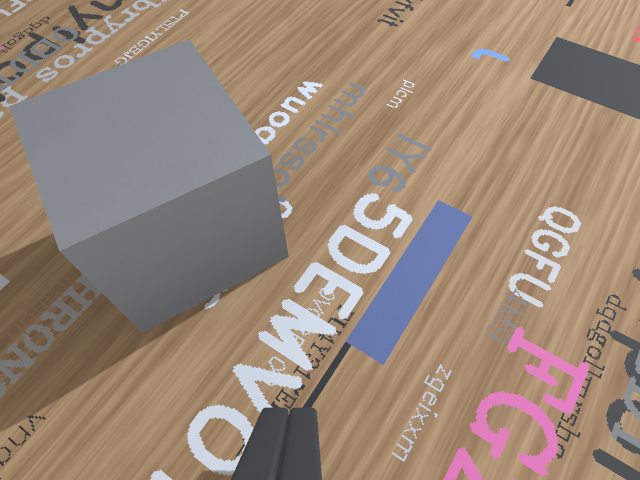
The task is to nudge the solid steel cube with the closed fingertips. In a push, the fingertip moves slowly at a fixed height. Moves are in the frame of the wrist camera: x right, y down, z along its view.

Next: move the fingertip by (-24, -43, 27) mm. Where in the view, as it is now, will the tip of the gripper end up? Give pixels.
(210, 233)

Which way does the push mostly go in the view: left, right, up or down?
up

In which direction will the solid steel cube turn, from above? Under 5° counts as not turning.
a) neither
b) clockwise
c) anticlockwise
c

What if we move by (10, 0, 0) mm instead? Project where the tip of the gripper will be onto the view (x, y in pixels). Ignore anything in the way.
(332, 428)
